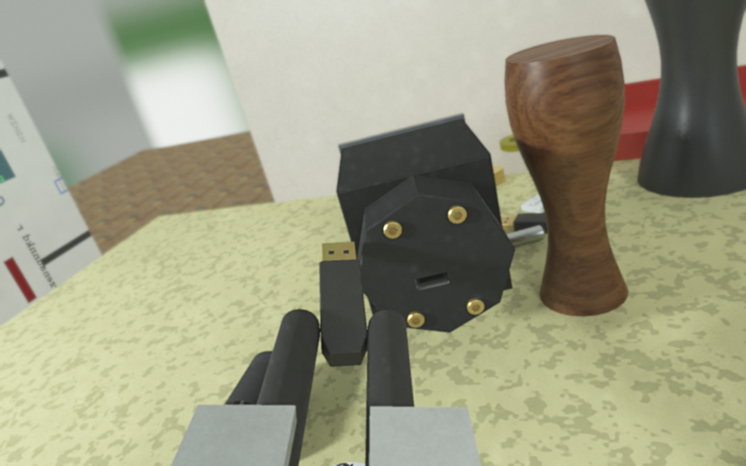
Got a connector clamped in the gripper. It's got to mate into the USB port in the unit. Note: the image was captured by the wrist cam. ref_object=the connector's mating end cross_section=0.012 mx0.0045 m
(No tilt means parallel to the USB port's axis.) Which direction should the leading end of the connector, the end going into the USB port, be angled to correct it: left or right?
right
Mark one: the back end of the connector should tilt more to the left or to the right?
left
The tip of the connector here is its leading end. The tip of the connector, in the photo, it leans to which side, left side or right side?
left
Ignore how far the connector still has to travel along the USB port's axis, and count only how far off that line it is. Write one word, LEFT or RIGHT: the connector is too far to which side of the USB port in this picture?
LEFT
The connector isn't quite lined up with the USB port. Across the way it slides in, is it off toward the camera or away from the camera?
toward
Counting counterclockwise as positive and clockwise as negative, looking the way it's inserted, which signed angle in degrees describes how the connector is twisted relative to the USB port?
-15°
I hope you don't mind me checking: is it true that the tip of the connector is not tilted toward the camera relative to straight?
No
